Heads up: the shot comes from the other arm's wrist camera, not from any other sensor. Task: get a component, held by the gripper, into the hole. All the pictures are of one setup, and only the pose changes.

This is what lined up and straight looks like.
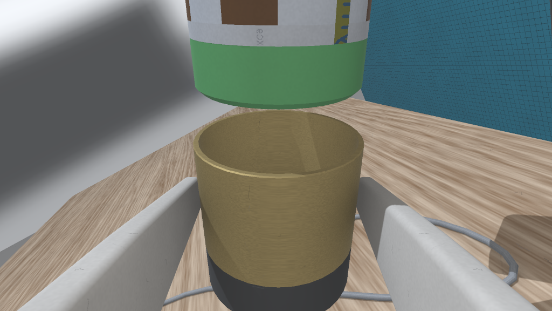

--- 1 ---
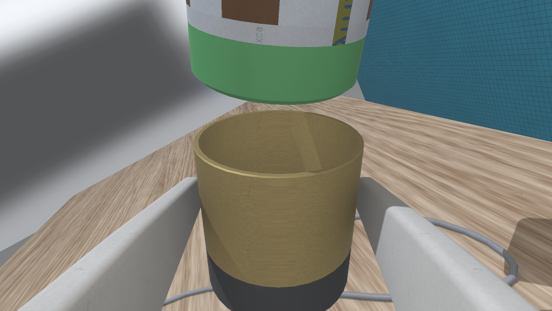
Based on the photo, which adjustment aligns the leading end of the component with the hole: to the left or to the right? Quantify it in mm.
1.4 mm right
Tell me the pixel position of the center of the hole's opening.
(278, 135)
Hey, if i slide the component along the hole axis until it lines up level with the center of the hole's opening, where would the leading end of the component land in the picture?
(274, 132)

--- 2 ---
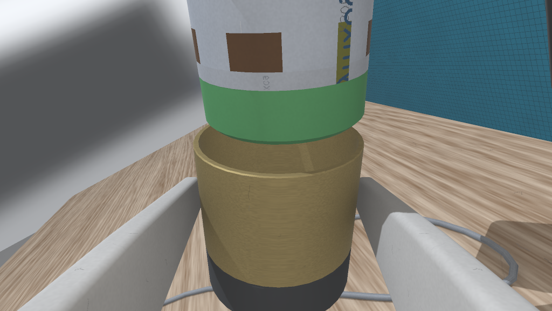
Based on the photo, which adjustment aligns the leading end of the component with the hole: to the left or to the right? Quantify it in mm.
2.2 mm left
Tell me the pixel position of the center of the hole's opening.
(278, 135)
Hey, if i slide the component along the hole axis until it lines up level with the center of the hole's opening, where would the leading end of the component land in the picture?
(284, 134)

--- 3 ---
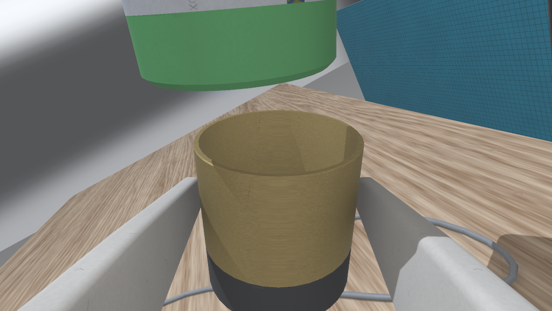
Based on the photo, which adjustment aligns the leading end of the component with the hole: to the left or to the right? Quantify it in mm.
12.1 mm right
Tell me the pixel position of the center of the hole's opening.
(278, 135)
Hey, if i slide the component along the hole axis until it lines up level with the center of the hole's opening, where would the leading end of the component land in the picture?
(245, 150)

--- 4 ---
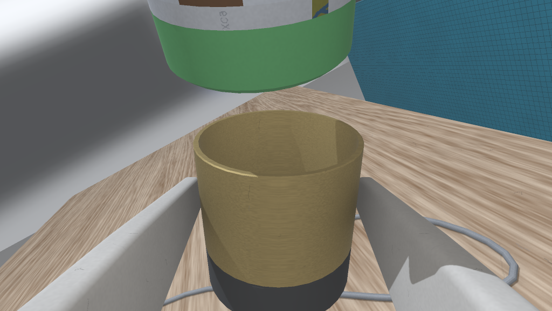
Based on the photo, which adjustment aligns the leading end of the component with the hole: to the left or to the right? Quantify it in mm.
6.2 mm right
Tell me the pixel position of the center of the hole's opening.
(278, 135)
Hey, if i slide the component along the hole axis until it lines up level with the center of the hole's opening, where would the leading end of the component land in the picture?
(261, 142)

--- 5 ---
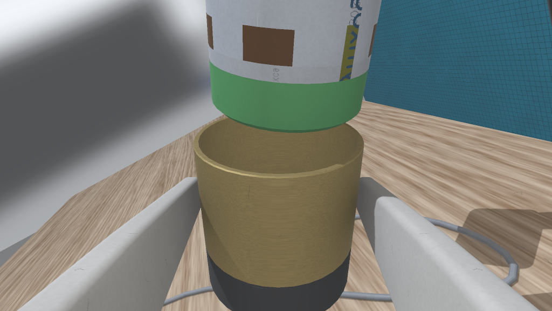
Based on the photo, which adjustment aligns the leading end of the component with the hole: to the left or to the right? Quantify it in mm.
2.9 mm left
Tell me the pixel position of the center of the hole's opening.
(278, 135)
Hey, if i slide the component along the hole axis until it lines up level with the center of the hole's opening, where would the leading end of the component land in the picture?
(286, 126)
